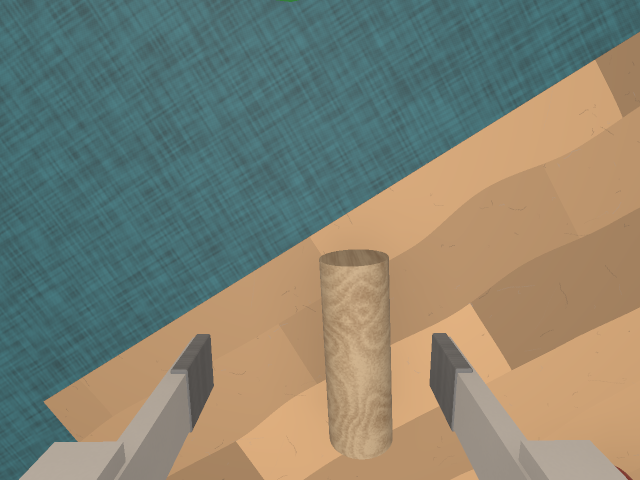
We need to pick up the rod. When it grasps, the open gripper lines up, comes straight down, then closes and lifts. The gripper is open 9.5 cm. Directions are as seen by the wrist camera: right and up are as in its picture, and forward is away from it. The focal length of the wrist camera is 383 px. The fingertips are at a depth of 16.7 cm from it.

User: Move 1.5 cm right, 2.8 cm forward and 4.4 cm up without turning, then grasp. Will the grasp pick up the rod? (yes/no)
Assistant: yes

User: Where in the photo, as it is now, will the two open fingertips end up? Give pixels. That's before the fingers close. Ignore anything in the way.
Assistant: [258, 257] and [444, 256]

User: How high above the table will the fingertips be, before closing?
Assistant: 0.7 cm

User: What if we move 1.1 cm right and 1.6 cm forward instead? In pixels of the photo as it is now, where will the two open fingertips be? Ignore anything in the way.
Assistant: [244, 349] and [442, 348]

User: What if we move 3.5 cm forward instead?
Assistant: [231, 339] and [411, 338]

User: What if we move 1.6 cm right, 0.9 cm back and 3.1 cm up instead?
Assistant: [246, 292] and [477, 292]

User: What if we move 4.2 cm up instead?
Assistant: [212, 264] and [430, 263]
